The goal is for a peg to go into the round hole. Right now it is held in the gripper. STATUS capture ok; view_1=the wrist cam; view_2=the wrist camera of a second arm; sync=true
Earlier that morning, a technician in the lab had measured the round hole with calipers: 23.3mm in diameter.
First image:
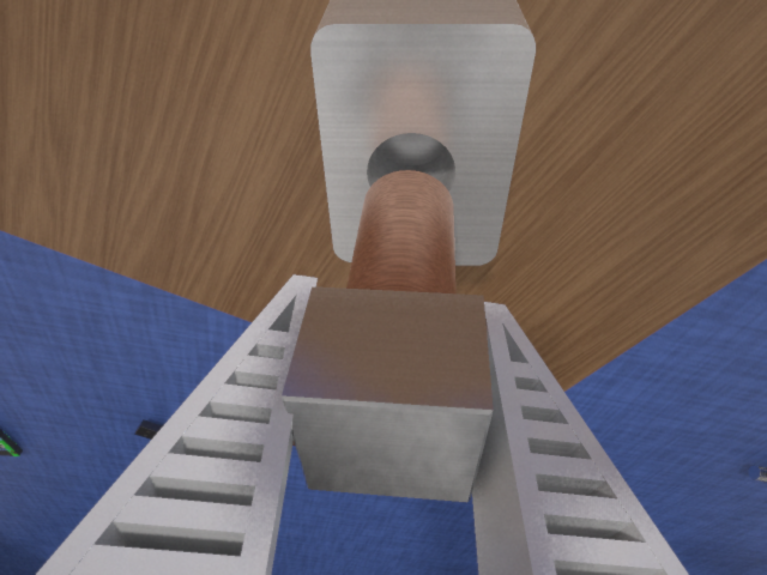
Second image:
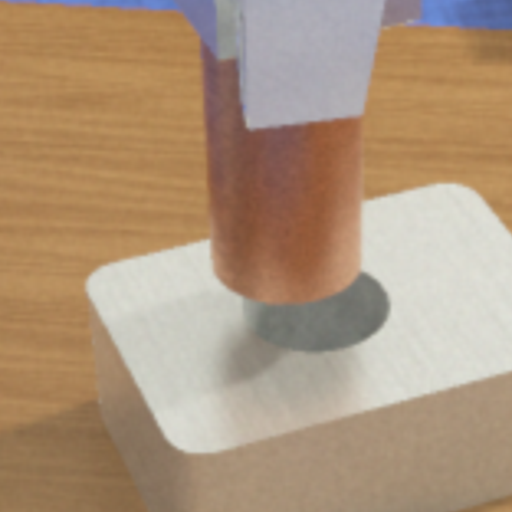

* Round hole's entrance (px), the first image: (410, 174)
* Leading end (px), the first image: (408, 210)
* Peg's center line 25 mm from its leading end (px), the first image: (402, 276)
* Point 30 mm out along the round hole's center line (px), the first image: (409, 247)
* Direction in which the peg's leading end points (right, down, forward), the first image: [0.09, -0.69, 0.72]
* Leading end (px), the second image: (286, 260)
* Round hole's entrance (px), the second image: (316, 305)
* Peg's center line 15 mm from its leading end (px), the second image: (284, 176)
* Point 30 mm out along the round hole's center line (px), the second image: (313, 142)
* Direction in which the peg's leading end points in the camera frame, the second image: [0.00, 0.76, 0.65]
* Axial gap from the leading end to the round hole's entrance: 10 mm
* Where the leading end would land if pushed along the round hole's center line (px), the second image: (288, 310)
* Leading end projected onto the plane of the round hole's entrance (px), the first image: (408, 188)

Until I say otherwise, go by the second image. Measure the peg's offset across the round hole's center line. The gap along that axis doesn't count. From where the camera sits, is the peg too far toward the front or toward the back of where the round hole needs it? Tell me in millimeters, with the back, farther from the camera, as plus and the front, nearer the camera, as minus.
-1 mm

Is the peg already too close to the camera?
Yes

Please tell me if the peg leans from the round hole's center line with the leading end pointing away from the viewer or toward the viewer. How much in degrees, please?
2° toward

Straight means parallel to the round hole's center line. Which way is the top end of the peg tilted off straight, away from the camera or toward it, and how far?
Away from the camera, 2 degrees

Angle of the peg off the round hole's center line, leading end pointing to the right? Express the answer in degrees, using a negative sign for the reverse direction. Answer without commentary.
0

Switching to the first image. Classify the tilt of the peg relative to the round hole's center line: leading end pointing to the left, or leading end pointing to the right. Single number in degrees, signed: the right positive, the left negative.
2

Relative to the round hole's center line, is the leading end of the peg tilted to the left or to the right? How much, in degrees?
2° right

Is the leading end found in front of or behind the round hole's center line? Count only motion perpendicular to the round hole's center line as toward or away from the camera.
Behind

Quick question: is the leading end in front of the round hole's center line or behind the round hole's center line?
Behind
